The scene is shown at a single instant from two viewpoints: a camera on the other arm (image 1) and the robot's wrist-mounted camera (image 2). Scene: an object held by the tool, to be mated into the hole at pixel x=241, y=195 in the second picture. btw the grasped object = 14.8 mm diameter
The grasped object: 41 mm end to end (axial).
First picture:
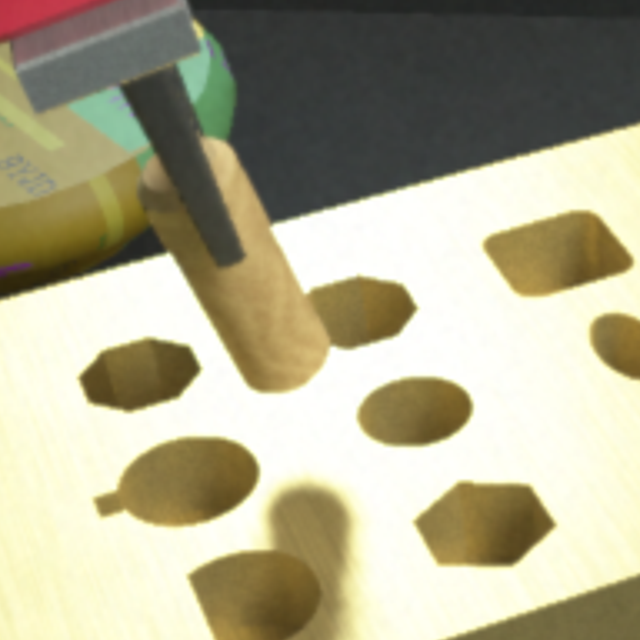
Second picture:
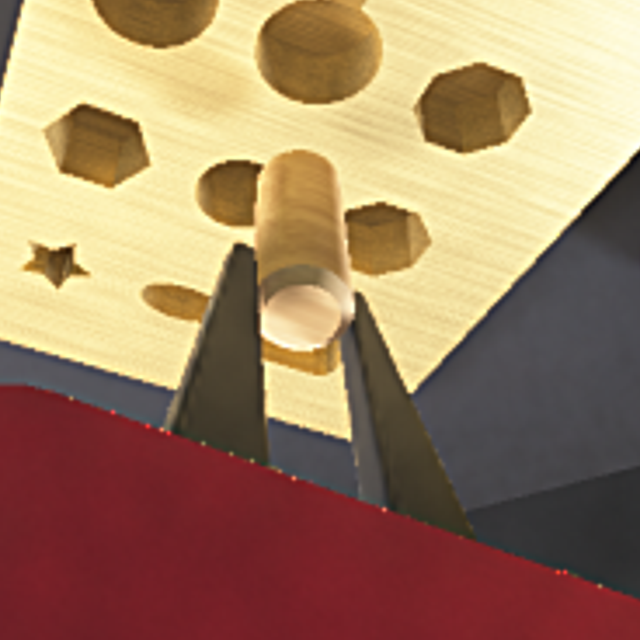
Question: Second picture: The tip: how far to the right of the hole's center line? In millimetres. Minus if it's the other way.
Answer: 10.7
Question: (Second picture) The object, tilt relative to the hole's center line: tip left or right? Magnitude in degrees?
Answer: 1 degree left
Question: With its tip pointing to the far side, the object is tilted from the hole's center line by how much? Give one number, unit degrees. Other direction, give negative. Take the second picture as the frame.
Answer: 15
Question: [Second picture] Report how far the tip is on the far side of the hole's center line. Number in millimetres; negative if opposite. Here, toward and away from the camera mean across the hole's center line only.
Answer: -14.6
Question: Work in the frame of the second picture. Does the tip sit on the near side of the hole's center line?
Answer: Yes
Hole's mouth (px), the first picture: (415, 411)
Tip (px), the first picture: (290, 367)
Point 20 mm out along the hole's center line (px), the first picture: (399, 305)
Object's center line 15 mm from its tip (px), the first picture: (252, 299)
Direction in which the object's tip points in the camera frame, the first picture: [0.25, 0.55, 0.80]
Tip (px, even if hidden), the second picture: (298, 181)
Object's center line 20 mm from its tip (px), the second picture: (300, 238)
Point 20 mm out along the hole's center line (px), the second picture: (233, 268)
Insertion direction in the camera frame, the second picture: [0.09, -0.68, 0.73]
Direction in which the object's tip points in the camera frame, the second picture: [0.06, -0.47, 0.88]
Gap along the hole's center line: 10.9 mm
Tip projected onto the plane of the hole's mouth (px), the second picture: (300, 143)
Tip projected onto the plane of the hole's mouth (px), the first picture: (301, 423)
